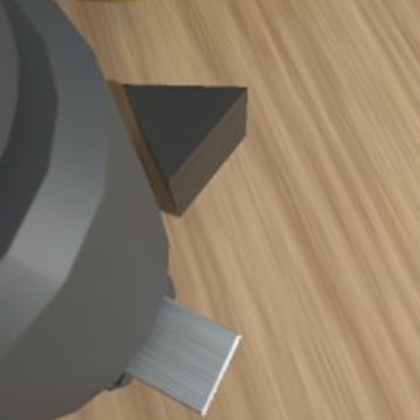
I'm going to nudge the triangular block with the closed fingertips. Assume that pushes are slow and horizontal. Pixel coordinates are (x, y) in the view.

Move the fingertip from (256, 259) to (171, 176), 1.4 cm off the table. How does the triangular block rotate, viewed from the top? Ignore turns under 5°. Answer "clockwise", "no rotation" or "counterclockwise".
clockwise
